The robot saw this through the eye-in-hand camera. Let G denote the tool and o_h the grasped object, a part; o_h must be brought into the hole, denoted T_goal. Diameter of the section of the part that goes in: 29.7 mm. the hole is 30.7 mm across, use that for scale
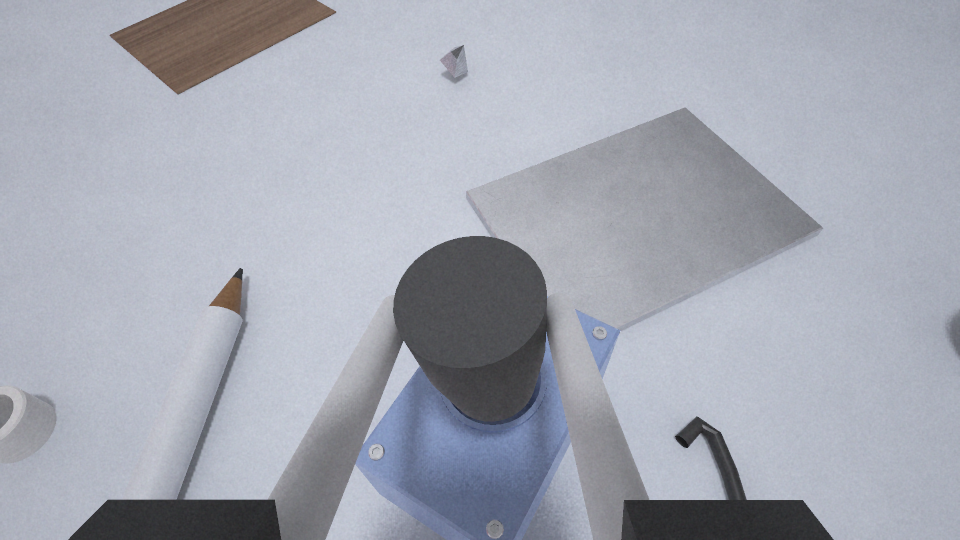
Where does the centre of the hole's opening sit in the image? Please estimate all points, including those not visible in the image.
(492, 377)

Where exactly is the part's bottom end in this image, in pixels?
(491, 378)

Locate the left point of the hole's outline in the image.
(444, 379)

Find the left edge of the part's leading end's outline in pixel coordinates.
(448, 381)

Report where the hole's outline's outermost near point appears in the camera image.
(494, 424)

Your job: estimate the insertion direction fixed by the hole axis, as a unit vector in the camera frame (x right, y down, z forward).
[0.04, 0.57, 0.82]

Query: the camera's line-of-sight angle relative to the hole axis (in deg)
24

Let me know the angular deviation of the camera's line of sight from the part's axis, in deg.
25

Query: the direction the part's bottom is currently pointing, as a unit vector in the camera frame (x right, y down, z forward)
[0.13, 0.57, 0.81]

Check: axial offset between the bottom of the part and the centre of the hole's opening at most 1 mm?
no

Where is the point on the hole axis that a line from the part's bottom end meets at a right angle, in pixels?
(491, 337)

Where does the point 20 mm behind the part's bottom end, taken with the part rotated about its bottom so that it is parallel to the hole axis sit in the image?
(490, 343)

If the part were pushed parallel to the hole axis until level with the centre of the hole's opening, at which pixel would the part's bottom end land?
(493, 414)

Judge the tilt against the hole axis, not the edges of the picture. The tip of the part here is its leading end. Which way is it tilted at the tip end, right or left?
right

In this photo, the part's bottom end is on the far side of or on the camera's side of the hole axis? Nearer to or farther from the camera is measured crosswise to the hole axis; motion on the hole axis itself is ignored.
camera's side

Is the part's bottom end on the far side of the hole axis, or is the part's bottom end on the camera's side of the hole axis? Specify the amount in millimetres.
12.1 mm to the camera's side

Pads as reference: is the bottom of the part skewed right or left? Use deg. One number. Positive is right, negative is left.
6

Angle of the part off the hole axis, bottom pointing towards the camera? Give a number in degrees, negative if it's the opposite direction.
0

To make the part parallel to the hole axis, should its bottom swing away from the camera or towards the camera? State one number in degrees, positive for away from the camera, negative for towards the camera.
0
